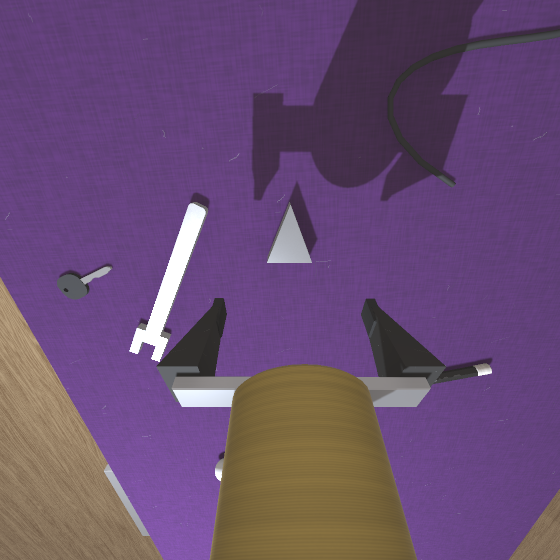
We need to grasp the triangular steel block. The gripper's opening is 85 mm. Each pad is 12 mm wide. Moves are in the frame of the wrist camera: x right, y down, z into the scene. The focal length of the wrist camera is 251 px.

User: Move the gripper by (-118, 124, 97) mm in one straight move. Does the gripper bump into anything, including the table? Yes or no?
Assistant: No

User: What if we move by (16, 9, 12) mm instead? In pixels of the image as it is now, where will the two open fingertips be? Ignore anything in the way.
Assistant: (253, 318) and (380, 318)

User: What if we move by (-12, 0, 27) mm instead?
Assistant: (217, 302) and (333, 302)

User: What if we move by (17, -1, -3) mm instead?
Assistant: (252, 304) and (392, 304)

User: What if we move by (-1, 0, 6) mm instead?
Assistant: (226, 305) and (359, 305)

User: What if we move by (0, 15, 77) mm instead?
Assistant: (243, 313) and (335, 313)

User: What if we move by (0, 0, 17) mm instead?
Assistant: (230, 303) and (354, 303)

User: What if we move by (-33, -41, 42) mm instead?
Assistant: (195, 249) and (303, 249)
